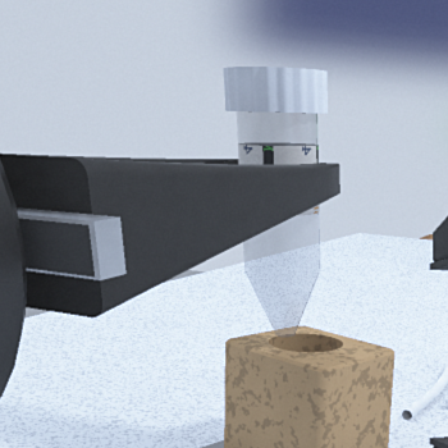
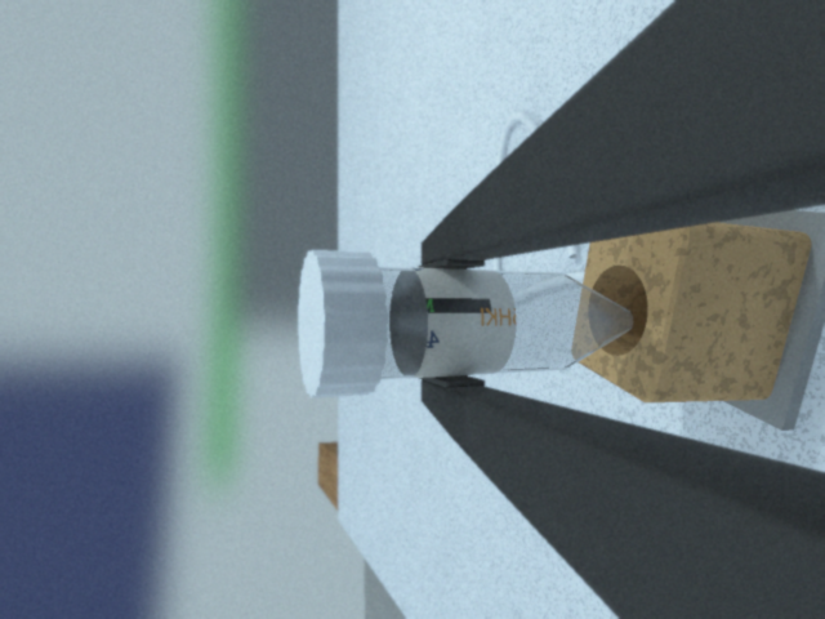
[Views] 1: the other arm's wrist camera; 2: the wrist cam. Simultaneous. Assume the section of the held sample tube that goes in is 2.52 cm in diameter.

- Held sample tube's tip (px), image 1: [285, 334]
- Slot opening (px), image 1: [306, 342]
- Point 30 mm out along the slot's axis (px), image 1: [309, 259]
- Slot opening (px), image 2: [615, 310]
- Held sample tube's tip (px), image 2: [624, 320]
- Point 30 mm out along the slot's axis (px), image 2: [523, 307]
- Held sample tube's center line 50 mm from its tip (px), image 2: [459, 322]
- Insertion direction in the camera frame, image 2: [0.96, 0.03, 0.28]
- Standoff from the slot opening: 4.3 mm
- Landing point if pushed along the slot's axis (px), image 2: [637, 320]
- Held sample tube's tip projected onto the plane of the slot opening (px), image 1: [285, 346]

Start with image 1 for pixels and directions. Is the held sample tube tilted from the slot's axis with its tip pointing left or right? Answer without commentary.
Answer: Right

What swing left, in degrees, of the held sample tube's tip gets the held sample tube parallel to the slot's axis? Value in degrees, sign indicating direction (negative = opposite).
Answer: 4

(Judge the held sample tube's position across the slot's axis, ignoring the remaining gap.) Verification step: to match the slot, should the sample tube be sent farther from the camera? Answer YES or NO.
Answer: YES

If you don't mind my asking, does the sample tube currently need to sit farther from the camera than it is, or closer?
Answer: farther

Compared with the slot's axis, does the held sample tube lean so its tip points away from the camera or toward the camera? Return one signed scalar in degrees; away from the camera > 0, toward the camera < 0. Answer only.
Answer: 3

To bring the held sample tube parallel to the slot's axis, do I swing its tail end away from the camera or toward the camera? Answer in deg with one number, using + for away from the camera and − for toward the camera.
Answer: 3

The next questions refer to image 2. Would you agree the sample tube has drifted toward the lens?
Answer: Yes

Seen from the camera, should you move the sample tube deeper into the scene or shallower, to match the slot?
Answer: Deeper

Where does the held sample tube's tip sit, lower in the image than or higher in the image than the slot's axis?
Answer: Lower

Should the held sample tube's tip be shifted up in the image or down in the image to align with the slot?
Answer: Up
